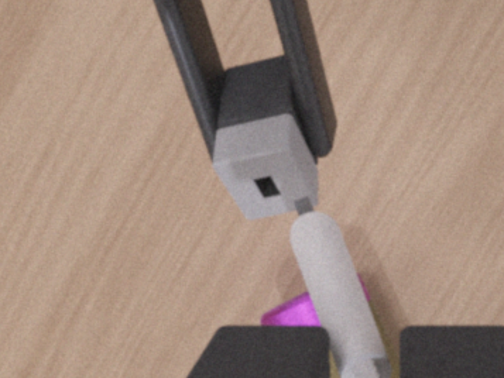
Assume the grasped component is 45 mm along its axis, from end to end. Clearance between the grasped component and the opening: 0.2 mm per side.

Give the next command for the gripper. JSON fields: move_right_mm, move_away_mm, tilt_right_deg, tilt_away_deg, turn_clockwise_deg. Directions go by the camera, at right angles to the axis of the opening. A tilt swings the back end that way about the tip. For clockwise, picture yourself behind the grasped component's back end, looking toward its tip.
{"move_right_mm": -5.7, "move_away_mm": 2.7, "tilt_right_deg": -15, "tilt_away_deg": 7, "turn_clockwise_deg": -3}
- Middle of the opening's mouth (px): (267, 187)
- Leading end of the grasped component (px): (304, 206)
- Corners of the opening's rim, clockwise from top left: (253, 179), (270, 176), (280, 194), (264, 198)
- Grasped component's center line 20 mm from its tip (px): (343, 310)
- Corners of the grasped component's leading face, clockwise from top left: (293, 200), (308, 195), (315, 212), (301, 218)
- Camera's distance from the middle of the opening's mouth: 11.2 cm
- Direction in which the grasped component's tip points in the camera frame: [-0.33, -0.69, 0.65]
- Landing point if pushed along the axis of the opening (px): (305, 177)
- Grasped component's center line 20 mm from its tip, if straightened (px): (302, 324)
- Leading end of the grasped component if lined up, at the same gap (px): (265, 216)
